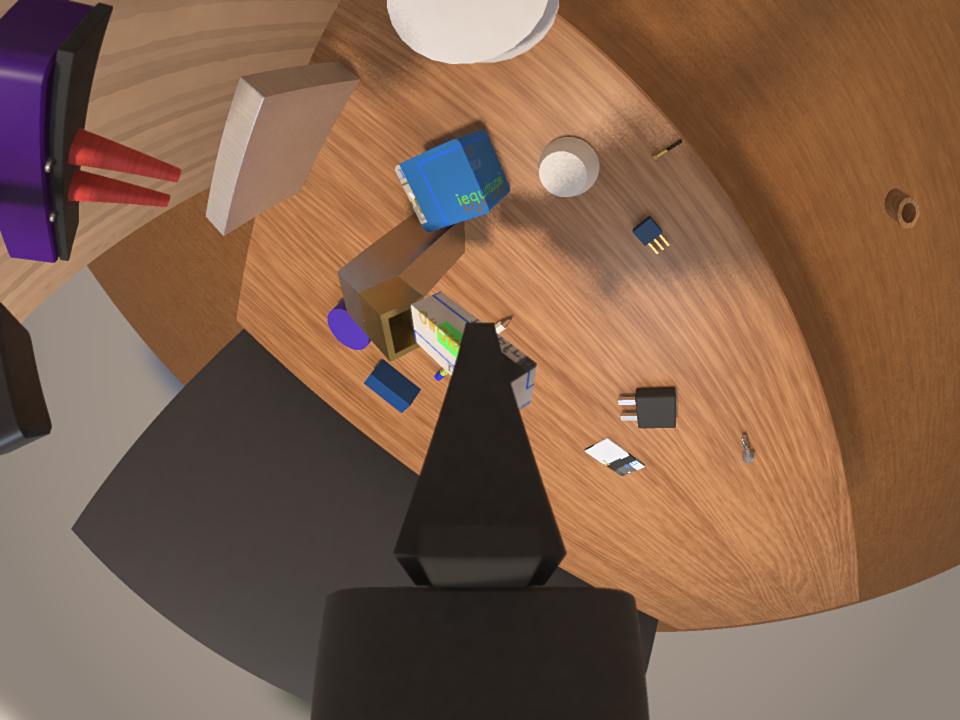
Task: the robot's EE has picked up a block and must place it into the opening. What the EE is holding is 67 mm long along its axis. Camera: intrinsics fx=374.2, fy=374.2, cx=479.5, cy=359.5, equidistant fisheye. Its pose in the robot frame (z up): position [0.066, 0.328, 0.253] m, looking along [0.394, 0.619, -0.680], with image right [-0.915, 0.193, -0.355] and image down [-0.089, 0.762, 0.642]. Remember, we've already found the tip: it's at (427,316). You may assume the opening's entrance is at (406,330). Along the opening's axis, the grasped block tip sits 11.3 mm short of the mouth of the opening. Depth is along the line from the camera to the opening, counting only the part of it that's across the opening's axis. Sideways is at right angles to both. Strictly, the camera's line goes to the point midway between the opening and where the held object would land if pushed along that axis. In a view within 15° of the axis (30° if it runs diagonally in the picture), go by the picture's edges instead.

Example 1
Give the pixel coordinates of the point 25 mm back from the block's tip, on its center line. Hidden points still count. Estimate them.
(456,341)
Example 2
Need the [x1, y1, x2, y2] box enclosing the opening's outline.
[388, 305, 422, 354]
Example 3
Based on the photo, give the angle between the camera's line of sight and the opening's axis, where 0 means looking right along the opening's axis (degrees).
44
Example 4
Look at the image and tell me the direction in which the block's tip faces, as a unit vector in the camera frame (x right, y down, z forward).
[-0.63, -0.53, 0.56]
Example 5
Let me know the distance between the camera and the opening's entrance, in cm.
20.1 cm
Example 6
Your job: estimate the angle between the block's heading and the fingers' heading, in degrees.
39
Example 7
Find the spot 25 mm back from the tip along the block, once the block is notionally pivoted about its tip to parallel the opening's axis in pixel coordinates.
(456,341)
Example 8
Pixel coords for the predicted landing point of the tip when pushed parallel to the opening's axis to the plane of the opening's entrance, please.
(415,306)
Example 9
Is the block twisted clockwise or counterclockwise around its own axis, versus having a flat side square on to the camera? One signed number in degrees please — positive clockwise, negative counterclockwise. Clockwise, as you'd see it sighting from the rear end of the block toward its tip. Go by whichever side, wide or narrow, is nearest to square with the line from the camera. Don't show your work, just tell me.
34
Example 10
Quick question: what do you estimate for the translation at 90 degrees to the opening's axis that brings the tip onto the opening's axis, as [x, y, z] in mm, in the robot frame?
[6.1, 10.9, 6.4]
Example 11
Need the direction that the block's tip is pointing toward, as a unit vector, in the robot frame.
[0.85, -0.18, -0.50]
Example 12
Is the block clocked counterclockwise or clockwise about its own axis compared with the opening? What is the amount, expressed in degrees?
0°
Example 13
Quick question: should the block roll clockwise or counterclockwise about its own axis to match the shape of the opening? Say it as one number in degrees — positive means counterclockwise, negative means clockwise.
0
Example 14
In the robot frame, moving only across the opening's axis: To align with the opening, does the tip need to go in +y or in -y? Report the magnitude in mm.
10.9 mm +y
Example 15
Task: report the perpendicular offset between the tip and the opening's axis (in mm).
14.0
